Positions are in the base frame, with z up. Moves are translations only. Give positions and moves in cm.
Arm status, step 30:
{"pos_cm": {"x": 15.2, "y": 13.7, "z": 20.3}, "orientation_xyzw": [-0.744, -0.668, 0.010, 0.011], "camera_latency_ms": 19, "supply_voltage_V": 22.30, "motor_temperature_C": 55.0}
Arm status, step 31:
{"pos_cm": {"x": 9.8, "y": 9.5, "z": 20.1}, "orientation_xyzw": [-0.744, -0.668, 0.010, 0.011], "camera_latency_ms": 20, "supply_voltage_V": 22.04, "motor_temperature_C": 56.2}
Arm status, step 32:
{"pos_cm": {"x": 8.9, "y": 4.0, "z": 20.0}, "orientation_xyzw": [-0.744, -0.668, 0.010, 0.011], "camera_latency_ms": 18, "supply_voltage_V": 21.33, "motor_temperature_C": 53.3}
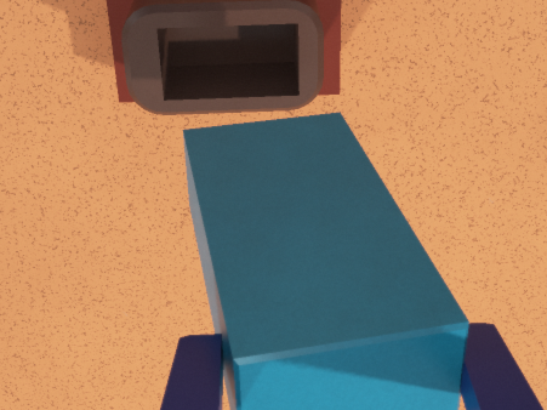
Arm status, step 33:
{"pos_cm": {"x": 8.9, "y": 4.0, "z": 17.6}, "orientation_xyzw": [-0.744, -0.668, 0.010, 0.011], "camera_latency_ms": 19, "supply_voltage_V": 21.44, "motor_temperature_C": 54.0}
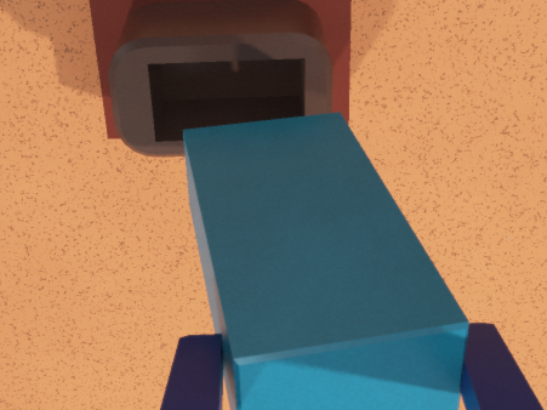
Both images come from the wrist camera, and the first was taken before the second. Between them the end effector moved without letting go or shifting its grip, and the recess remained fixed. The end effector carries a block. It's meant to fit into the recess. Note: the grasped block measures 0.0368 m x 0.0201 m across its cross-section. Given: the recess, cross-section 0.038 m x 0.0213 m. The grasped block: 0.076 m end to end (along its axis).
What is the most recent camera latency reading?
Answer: 19 ms
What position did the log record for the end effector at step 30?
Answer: {"x": 15.2, "y": 13.7, "z": 20.3}
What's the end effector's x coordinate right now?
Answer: 8.9
